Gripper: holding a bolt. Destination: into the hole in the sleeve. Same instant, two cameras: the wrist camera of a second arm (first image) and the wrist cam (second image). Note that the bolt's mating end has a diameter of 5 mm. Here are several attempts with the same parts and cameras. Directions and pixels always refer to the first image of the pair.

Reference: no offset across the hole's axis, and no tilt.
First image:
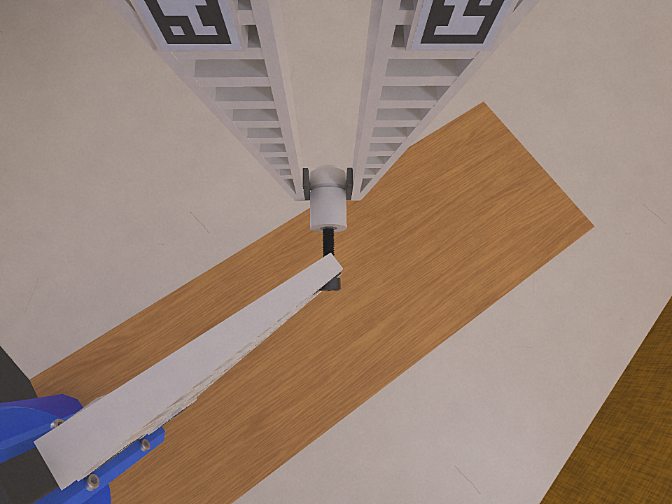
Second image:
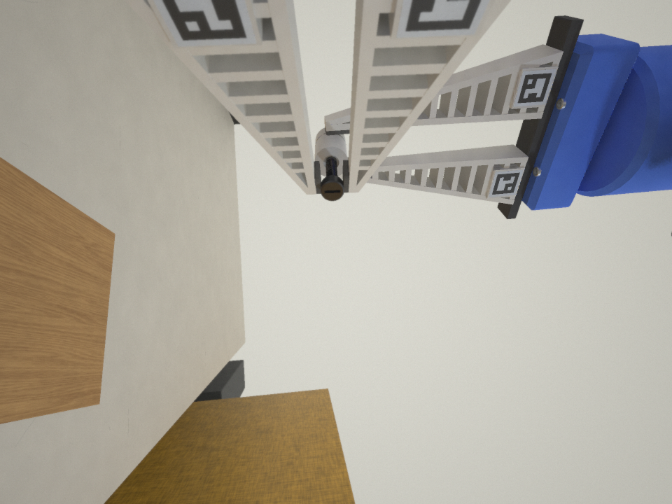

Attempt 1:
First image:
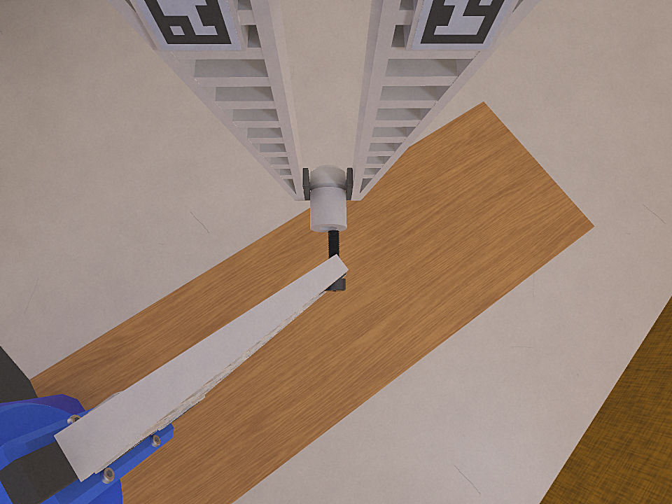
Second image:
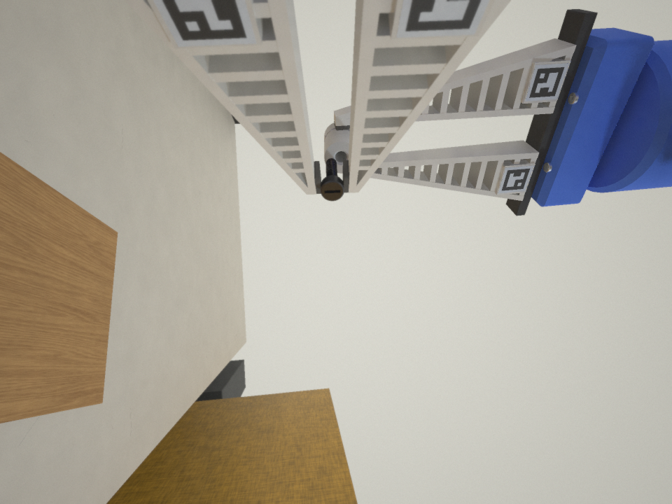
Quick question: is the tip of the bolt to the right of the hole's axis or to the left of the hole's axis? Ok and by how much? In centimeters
Right, 0.22 cm
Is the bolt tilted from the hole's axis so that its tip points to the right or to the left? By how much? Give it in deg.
0°
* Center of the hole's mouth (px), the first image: (328, 228)
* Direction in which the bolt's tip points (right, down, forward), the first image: [-0.01, -0.98, 0.18]

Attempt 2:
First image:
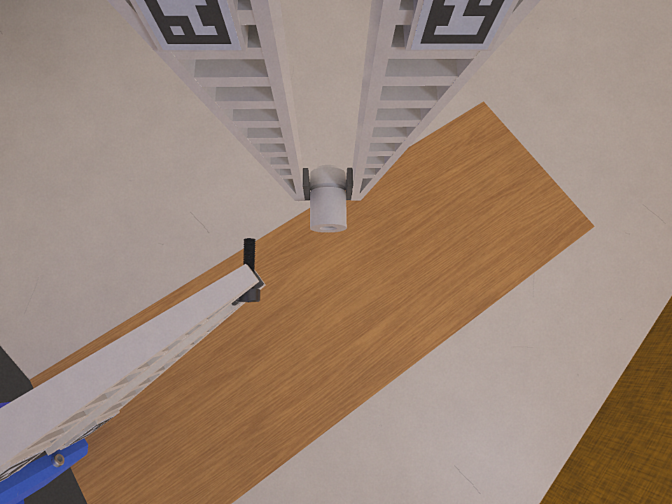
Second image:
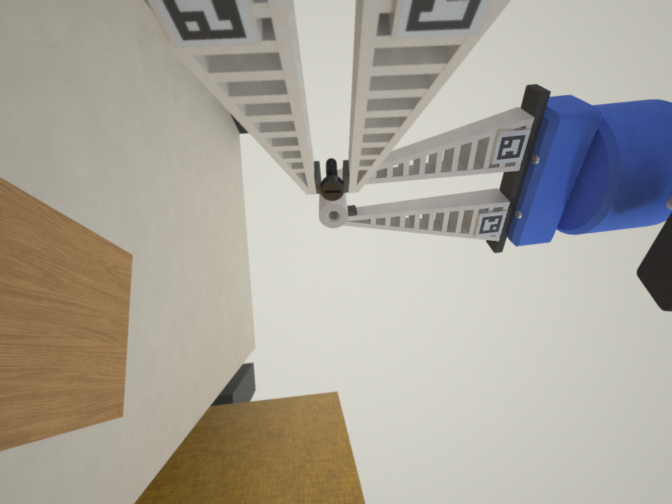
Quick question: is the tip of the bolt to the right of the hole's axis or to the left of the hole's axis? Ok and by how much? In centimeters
Left, 3.20 cm
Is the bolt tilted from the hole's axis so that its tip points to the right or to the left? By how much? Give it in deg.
0°
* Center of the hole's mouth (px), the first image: (328, 228)
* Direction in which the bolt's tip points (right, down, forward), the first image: [-0.01, -0.98, 0.18]

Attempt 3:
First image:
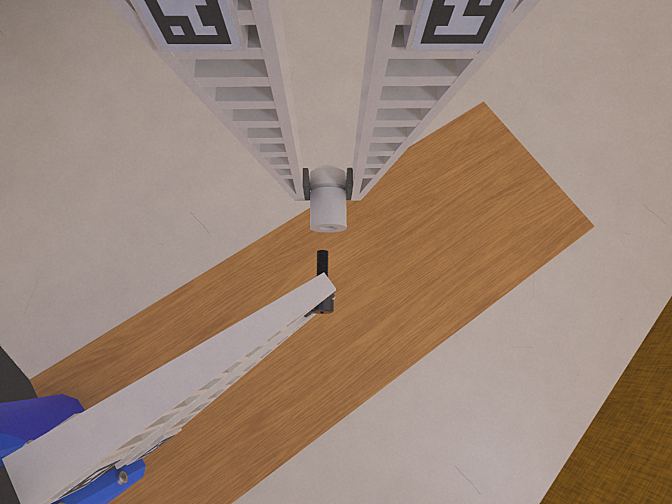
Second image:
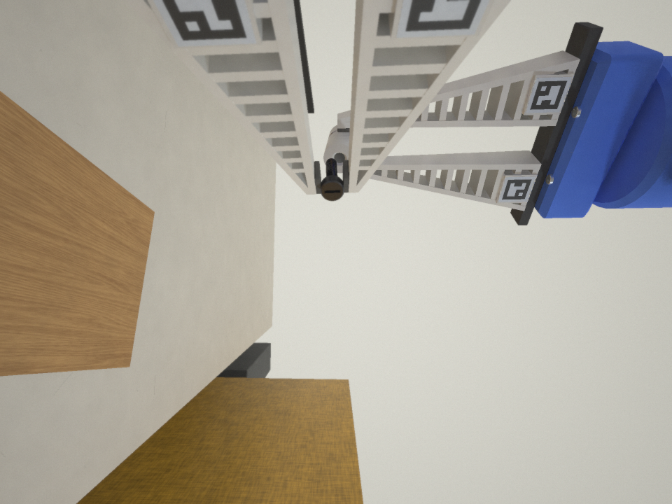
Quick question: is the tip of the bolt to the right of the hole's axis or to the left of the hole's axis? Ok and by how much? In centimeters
Left, 0.24 cm
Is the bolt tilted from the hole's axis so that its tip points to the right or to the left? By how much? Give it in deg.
Right, 1°
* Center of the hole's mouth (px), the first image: (328, 228)
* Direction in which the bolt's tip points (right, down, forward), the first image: [0.00, -0.95, 0.30]

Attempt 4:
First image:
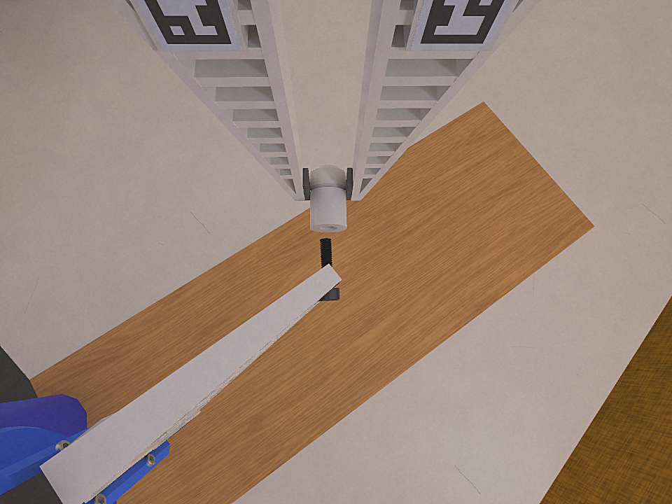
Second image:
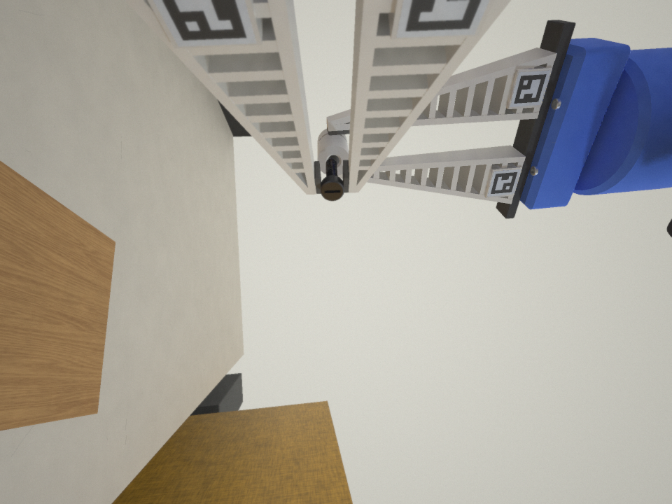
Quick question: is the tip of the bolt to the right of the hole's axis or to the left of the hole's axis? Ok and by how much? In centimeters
Left, 0.12 cm
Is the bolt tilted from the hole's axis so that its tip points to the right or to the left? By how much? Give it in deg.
Left, 2°
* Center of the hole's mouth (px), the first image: (328, 228)
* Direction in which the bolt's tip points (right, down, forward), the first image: [-0.05, -0.98, 0.17]
